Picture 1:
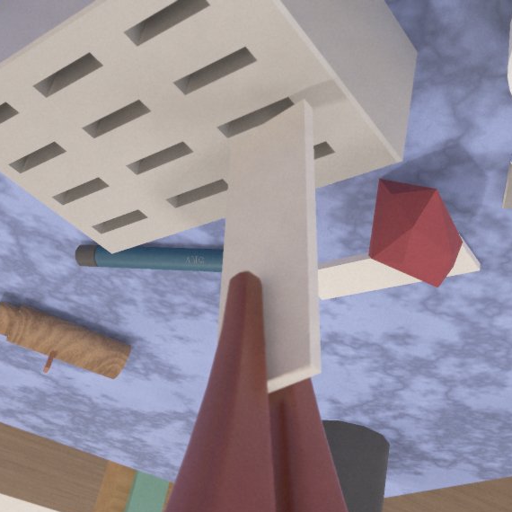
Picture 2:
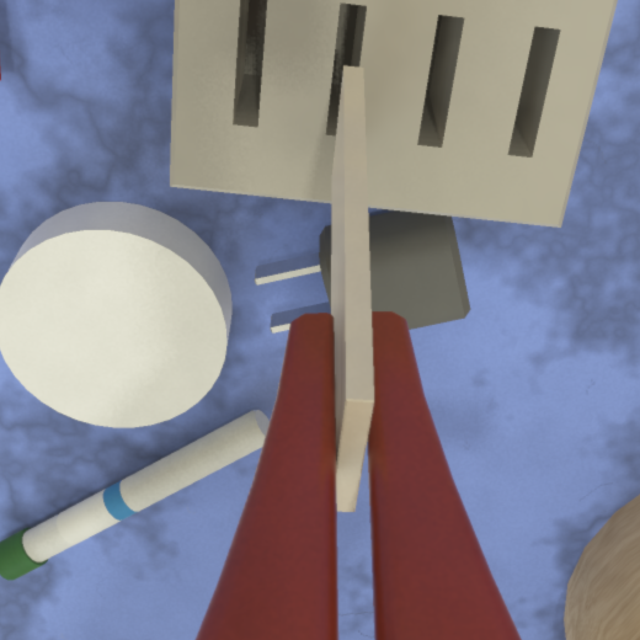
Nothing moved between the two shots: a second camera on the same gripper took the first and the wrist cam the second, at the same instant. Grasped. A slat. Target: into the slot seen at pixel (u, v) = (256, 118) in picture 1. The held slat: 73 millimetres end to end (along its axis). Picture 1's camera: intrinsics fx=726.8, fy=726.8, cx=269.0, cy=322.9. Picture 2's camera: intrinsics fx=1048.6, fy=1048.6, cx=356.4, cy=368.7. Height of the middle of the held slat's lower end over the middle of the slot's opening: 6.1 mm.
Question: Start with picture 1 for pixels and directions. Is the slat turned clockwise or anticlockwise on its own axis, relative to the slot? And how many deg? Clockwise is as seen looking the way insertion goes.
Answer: 1.2 degrees anticlockwise
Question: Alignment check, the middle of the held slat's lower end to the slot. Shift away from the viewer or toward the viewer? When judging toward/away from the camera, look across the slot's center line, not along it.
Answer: Away
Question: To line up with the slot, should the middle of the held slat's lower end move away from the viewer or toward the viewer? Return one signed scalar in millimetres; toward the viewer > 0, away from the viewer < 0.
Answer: -5.6
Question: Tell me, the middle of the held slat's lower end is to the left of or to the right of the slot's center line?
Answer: Right
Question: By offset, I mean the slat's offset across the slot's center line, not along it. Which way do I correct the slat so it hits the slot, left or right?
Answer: left
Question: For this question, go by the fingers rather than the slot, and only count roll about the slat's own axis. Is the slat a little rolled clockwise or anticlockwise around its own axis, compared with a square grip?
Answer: Clockwise
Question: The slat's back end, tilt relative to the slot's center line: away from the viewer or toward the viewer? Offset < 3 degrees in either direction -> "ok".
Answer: Toward
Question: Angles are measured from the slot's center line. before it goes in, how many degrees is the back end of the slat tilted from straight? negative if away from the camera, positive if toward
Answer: +10.8°
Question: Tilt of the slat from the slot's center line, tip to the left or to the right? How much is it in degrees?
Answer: 8.0 degrees left
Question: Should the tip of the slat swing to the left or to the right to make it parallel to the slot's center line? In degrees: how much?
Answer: 8.0 degrees right
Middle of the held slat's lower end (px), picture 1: [270, 126]
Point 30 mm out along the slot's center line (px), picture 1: [230, 215]
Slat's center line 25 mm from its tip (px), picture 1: [269, 199]
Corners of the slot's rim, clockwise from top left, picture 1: [216, 127], [288, 96], [298, 109], [227, 138]
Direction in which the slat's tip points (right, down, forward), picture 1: [0.01, -0.80, 0.60]
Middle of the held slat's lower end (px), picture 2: [347, 123]
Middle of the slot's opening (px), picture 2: [345, 72]
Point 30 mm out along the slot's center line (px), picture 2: [347, 135]
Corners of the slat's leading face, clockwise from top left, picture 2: [343, 65], [363, 66], [350, 176], [331, 174]
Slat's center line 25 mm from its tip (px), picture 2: [348, 215]
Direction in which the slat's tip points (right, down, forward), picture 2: [-0.01, -0.72, 0.69]
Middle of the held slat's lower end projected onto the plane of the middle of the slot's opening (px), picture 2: [346, 110]
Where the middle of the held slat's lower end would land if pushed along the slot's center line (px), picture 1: [275, 107]
